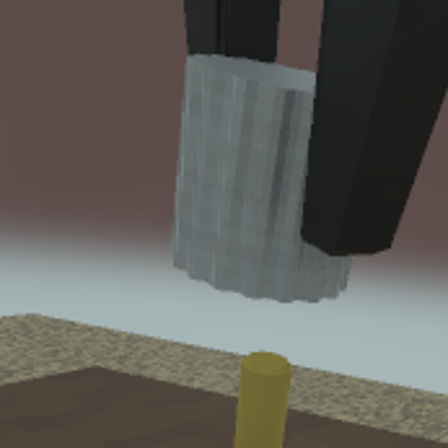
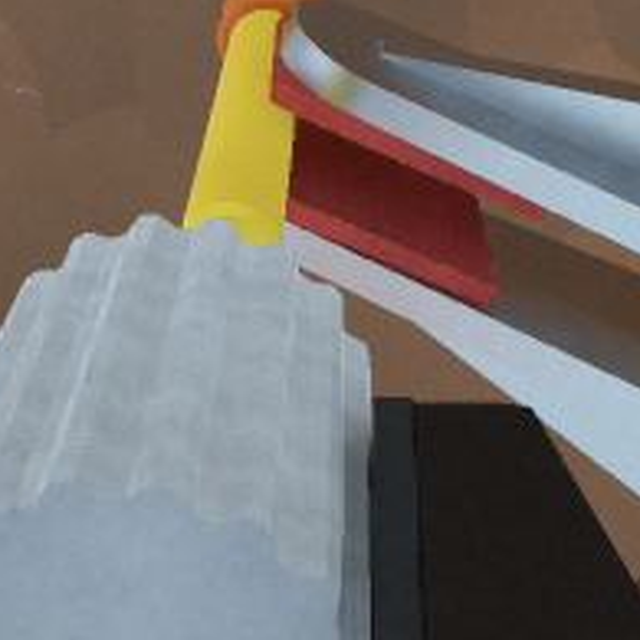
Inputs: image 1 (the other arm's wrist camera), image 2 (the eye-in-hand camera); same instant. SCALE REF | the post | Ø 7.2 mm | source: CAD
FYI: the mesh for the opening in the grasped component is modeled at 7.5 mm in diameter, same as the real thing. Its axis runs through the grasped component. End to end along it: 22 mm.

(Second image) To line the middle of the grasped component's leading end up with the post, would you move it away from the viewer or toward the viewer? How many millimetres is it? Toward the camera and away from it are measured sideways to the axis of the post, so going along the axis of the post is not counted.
Toward, 2.0 mm

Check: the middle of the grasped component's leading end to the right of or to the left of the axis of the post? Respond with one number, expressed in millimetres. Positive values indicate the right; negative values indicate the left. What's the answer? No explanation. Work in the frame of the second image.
-1.3

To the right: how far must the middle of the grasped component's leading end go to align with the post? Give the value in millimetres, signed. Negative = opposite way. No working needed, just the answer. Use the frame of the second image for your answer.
1.3

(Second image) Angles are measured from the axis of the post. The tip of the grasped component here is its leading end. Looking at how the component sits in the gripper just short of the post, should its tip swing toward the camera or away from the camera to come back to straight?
Its tip should swing 3° toward the camera.

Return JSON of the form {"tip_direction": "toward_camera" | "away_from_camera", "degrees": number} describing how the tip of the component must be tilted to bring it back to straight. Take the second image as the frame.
{"tip_direction": "toward_camera", "degrees": 3}
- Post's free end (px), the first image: [267, 360]
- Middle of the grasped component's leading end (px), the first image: [259, 270]
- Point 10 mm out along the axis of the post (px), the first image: [274, 287]
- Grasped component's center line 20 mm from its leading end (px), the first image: [284, 96]
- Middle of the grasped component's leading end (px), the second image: [181, 390]
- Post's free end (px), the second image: [228, 254]
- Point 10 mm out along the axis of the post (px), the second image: [211, 348]
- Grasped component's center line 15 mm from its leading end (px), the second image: [139, 588]
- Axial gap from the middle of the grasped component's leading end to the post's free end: 11.7 mm
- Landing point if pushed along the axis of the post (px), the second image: [205, 274]
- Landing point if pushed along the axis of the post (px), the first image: [251, 355]
